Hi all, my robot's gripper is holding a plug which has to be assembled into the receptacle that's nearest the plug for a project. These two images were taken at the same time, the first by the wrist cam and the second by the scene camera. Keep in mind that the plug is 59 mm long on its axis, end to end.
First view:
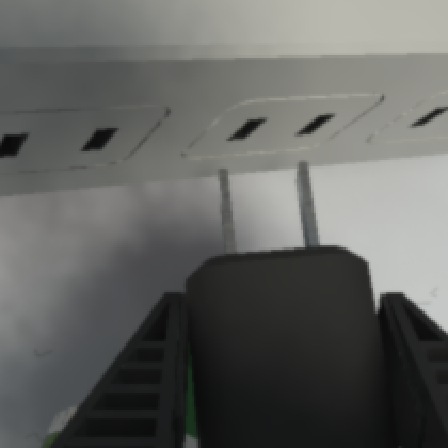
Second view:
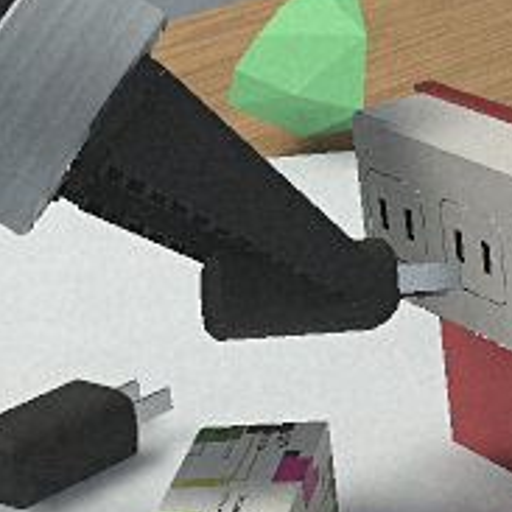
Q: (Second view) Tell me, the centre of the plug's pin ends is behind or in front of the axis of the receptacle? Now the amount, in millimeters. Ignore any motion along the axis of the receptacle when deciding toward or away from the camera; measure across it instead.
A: behind, 3.9 mm
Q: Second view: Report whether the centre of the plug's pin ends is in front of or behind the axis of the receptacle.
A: behind
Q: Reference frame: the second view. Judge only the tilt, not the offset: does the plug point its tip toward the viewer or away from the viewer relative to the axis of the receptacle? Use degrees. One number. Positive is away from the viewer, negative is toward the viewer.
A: -9
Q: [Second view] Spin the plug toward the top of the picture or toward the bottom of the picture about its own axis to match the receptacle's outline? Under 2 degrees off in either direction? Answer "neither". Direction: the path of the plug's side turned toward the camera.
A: down
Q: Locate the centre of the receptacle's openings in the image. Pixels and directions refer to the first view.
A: [281, 127]
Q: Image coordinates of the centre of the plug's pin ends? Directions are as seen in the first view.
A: [262, 173]
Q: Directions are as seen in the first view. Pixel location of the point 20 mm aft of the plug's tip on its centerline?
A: [276, 288]
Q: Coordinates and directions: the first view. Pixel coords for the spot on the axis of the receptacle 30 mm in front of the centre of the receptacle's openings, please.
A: [330, 311]
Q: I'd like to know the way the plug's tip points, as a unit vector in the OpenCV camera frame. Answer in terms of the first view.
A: [-0.09, -0.92, 0.38]
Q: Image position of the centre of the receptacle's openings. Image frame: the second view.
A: [472, 251]
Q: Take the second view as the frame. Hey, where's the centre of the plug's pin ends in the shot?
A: [452, 279]
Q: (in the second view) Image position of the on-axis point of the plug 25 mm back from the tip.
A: [353, 285]
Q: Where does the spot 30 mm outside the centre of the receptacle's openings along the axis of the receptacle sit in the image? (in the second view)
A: [365, 283]
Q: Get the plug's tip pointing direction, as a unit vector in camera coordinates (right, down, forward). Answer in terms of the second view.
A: [0.94, -0.02, 0.35]
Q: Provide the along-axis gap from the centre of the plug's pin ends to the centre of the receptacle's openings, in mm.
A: 5.3 mm
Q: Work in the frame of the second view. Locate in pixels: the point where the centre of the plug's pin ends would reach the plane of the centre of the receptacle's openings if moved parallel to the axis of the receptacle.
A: [471, 273]
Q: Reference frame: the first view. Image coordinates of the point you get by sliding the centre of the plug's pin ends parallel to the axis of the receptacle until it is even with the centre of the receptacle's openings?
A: [254, 142]
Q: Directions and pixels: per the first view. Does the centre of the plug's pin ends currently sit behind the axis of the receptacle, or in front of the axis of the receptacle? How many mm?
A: behind, 4.0 mm
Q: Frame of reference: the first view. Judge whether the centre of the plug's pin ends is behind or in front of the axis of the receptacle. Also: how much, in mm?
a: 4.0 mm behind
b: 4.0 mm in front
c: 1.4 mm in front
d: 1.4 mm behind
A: a
